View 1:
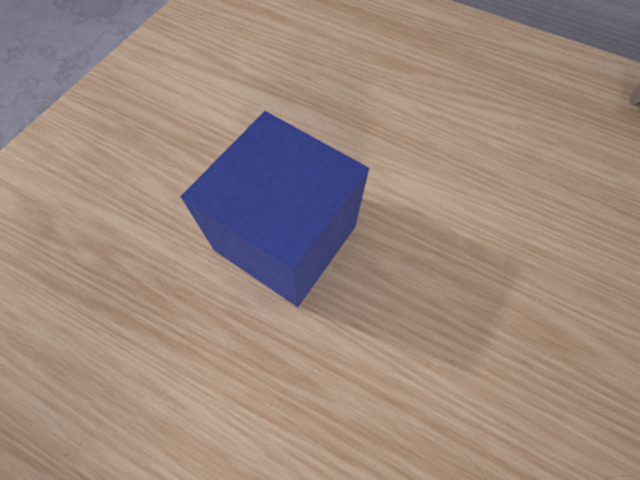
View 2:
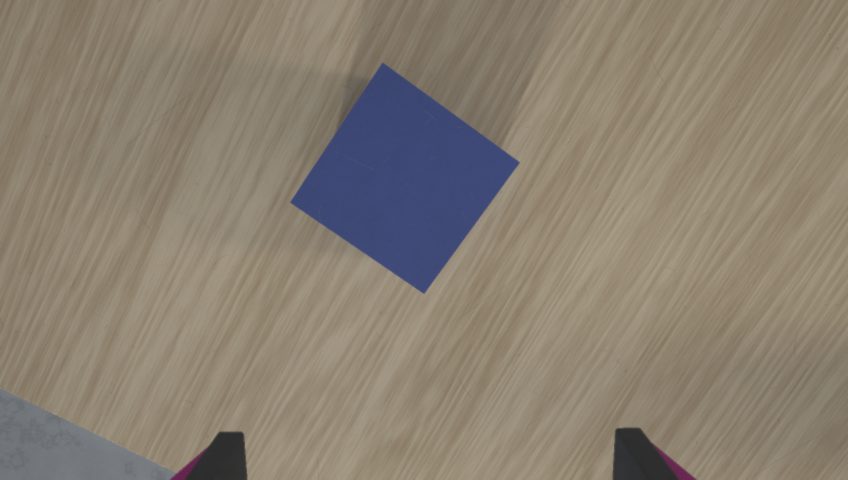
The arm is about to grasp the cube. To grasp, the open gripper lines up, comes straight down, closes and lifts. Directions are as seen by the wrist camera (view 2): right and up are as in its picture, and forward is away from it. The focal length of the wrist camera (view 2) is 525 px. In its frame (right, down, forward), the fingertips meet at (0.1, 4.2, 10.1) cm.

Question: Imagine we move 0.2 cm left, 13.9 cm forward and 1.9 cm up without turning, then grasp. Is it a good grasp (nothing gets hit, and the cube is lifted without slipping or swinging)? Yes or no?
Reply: No

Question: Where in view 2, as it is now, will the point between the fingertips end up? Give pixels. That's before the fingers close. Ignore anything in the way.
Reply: (421, 289)

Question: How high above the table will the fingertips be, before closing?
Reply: 1.6 cm

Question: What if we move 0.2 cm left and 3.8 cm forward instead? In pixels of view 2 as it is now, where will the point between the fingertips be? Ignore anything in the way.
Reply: (419, 397)

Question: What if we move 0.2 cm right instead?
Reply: (438, 457)

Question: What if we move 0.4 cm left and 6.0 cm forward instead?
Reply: (413, 374)

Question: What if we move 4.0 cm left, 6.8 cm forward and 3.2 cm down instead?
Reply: (302, 469)
